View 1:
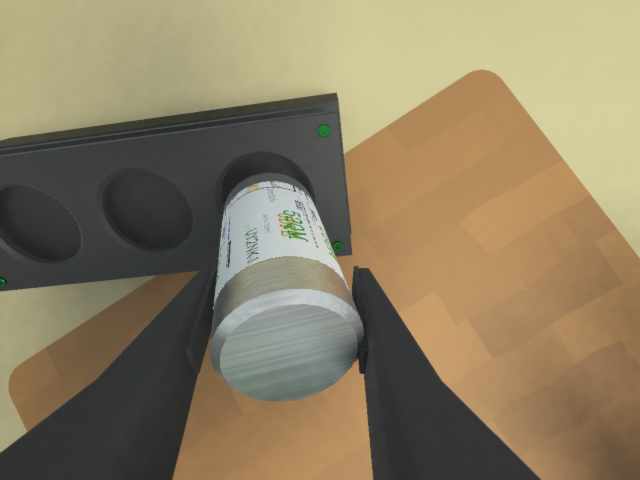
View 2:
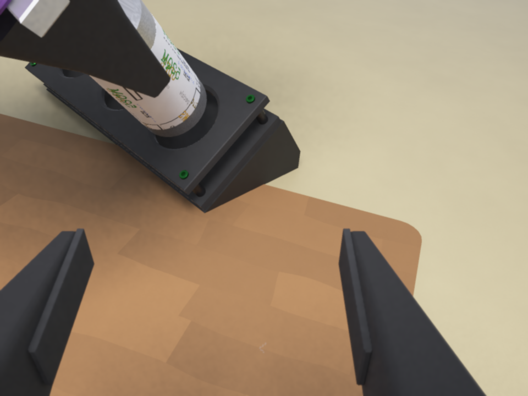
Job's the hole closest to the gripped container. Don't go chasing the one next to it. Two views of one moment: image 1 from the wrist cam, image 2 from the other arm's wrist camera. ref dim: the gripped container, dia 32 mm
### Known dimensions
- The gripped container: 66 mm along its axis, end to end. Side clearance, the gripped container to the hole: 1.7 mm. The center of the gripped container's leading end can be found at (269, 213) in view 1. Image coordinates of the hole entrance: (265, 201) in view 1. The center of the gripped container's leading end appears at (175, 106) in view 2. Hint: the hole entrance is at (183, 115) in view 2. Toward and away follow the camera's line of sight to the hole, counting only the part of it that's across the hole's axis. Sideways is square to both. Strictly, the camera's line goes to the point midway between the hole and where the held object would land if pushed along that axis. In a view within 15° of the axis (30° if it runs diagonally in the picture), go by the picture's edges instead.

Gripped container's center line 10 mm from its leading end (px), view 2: (165, 96)
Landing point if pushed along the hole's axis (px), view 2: (185, 119)
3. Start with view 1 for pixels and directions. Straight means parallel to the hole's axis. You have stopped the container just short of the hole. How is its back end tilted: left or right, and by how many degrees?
Right, 12°
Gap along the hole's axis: 10 mm
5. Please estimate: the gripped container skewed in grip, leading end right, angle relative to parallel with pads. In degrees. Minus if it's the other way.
-11
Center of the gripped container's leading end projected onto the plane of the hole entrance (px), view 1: (273, 202)
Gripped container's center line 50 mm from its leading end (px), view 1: (283, 305)
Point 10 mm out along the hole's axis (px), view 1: (261, 212)
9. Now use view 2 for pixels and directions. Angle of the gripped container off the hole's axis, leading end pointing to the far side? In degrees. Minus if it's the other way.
+12
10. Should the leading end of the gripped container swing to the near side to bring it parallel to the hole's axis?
Yes
